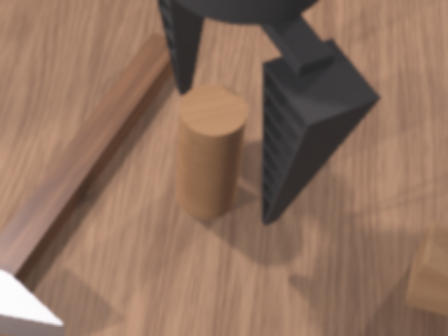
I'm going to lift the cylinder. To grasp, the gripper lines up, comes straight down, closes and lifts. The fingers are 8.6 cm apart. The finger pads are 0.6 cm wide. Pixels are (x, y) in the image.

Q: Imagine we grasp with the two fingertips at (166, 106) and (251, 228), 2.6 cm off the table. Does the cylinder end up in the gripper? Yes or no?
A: Yes
